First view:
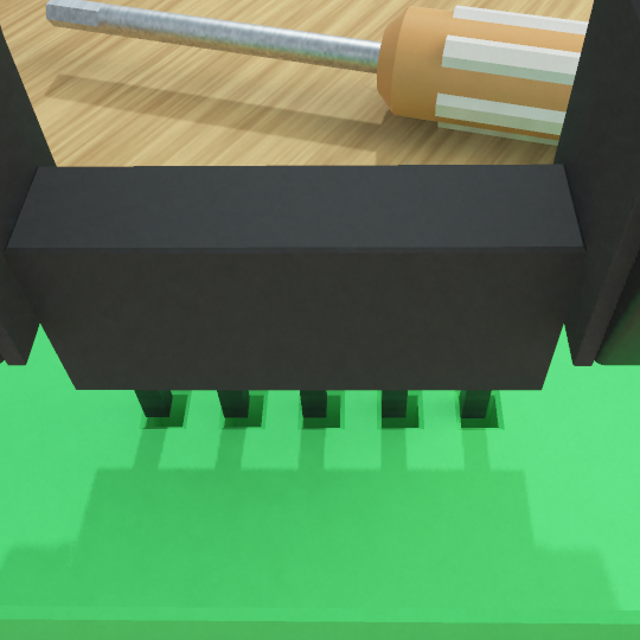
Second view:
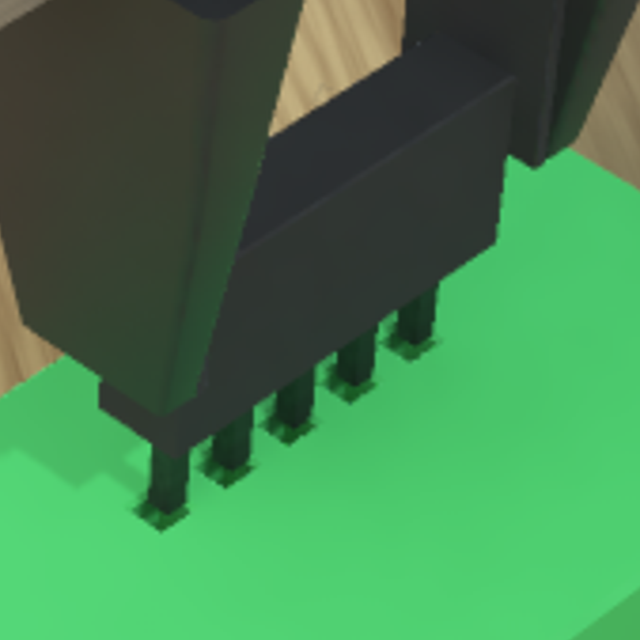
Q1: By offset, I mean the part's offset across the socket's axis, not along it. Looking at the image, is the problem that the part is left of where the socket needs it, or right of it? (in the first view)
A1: It's left of it.
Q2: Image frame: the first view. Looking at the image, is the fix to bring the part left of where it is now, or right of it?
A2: The fix is to bring it right.
